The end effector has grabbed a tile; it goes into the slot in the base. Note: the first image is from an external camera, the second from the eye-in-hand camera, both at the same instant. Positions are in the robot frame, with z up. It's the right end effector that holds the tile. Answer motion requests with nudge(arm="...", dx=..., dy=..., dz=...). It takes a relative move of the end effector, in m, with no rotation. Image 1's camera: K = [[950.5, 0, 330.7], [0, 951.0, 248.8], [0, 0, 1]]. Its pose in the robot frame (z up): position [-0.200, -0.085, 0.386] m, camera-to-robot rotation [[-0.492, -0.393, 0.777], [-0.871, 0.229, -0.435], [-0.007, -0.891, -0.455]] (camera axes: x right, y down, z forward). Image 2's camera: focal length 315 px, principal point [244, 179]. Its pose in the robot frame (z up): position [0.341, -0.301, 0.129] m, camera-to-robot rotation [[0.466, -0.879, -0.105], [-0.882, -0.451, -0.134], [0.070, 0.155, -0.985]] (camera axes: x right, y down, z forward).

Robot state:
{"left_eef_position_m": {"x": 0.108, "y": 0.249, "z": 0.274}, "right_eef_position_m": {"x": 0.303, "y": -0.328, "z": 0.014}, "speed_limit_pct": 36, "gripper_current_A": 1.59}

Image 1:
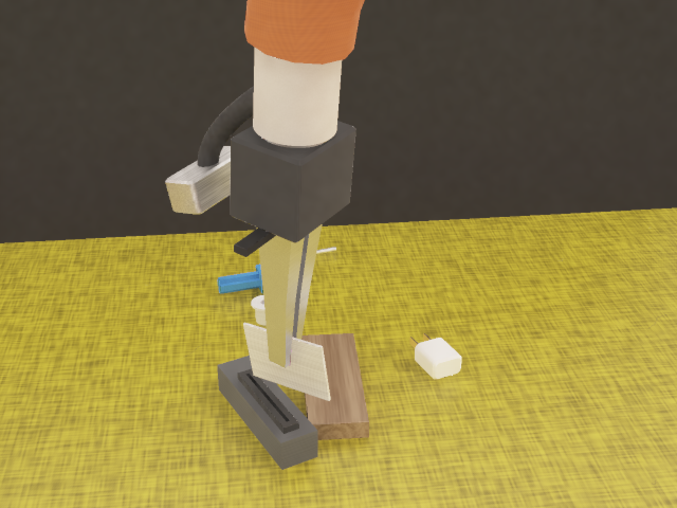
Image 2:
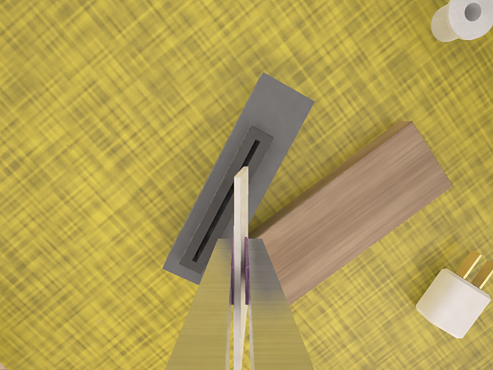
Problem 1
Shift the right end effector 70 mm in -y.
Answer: nudge(arm="right", dx=0.000, dy=-0.070, dz=0.000)

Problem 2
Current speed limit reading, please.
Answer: 36%
